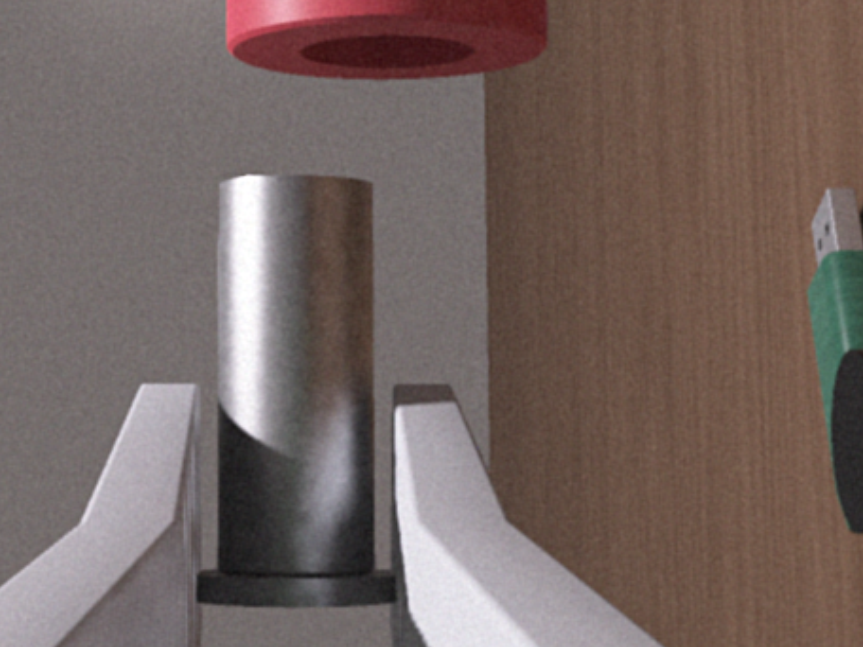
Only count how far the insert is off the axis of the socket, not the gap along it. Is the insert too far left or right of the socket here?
left
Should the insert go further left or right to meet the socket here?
right
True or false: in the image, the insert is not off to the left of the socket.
False
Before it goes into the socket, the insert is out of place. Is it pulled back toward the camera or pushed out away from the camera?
Pushed out
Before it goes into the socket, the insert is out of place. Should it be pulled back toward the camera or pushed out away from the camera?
Pulled back
